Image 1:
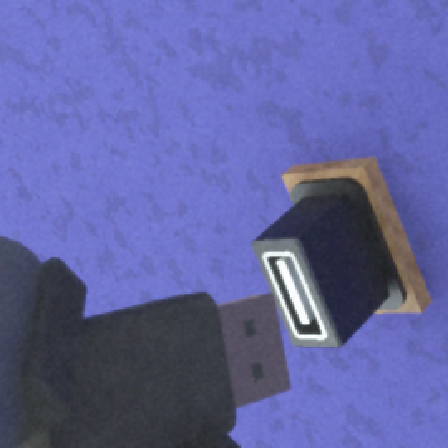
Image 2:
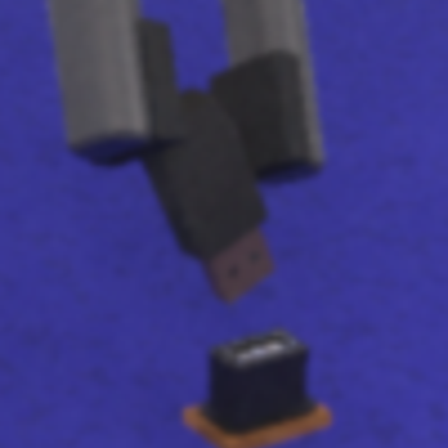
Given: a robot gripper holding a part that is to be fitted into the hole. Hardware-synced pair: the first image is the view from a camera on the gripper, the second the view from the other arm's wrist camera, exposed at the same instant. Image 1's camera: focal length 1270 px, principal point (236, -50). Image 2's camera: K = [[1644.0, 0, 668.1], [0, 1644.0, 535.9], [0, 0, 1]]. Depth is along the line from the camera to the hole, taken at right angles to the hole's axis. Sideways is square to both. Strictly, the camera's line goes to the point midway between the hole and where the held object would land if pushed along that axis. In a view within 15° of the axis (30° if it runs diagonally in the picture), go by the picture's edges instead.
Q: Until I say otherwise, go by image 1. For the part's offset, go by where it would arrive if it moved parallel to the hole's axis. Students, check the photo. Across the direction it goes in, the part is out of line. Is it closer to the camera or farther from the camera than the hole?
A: Closer
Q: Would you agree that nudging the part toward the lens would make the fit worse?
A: Yes
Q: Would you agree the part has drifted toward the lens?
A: Yes
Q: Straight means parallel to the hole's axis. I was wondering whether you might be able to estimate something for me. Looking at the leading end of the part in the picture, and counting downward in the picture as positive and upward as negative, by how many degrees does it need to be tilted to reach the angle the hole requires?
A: -18°
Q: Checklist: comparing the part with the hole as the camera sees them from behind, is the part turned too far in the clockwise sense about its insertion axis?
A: No
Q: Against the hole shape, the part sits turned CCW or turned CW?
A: CCW
